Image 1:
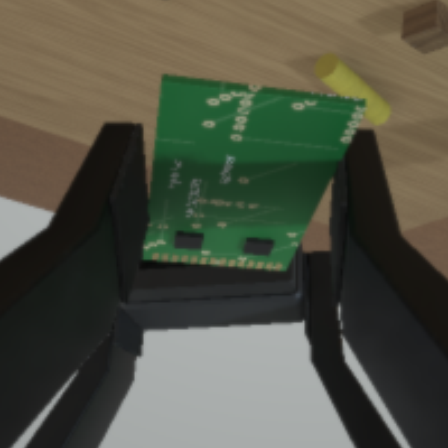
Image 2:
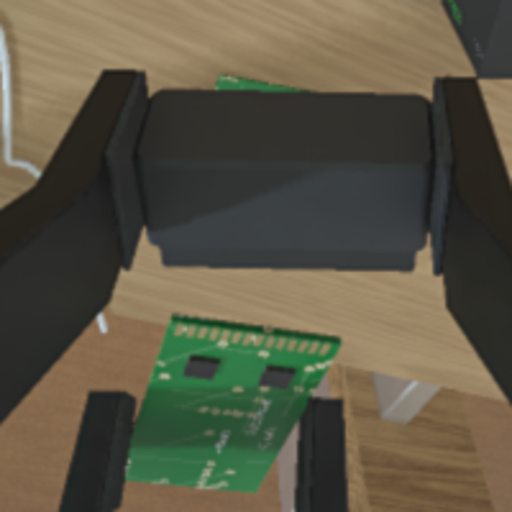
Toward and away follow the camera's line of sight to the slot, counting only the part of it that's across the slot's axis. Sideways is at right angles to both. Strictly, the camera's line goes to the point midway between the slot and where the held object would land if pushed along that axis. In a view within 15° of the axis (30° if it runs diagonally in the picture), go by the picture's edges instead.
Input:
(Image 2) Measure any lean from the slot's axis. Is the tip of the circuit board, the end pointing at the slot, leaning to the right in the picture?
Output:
Yes
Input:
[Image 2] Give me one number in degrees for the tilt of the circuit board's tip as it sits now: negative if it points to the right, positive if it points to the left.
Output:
-16°
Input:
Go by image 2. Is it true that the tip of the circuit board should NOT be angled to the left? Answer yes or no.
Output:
no
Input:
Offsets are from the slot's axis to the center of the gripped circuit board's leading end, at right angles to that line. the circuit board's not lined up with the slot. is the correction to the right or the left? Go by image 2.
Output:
to the right
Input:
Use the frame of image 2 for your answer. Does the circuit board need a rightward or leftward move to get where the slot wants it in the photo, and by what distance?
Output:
Rightward, 6.5 mm
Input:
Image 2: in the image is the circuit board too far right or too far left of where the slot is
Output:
too far left
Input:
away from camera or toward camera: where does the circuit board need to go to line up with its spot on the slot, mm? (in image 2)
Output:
away from camera, 5.7 mm
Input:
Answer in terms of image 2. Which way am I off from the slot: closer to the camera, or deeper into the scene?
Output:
Closer to the camera.
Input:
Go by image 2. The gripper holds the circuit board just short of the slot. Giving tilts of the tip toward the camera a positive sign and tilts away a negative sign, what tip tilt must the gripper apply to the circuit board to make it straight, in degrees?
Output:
-4°
